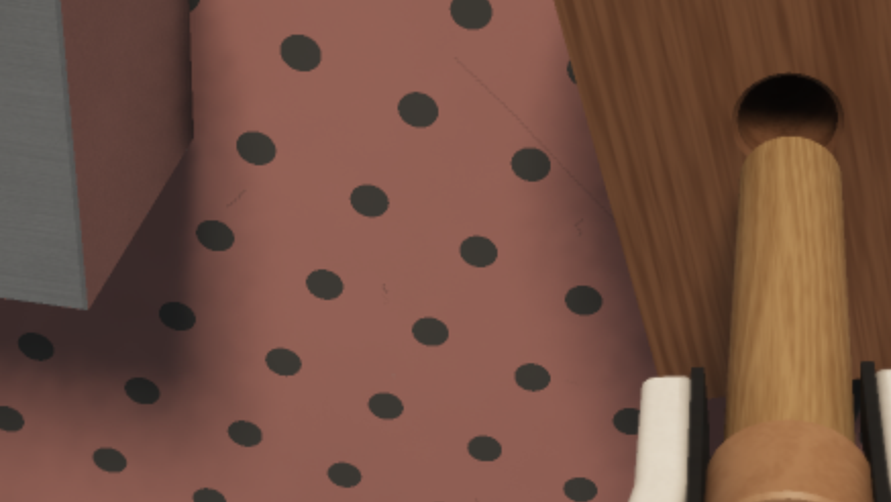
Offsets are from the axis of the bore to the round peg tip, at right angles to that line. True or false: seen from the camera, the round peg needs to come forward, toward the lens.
True
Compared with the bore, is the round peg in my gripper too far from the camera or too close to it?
It's too far from the camera.
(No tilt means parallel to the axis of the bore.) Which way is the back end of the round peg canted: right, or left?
It's canted left.
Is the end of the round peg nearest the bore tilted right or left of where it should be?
right
